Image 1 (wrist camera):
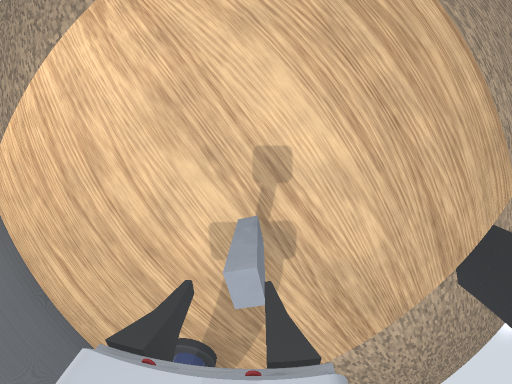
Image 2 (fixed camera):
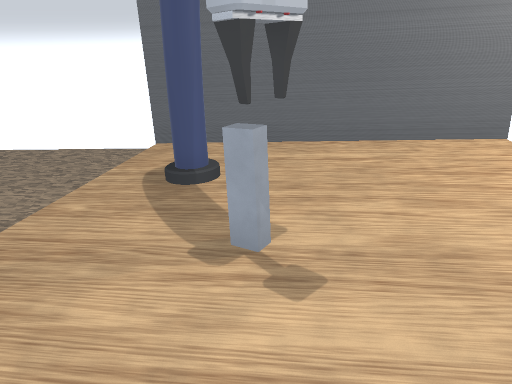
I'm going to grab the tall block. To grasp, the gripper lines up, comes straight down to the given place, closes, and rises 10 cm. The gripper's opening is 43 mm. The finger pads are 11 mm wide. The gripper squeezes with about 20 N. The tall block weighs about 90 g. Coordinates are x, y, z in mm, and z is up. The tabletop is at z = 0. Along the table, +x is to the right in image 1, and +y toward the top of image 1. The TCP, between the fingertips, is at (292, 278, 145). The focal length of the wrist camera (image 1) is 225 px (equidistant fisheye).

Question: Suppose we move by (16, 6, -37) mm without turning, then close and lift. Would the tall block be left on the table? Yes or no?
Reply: Yes

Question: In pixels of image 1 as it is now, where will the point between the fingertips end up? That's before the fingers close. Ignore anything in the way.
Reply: (255, 252)
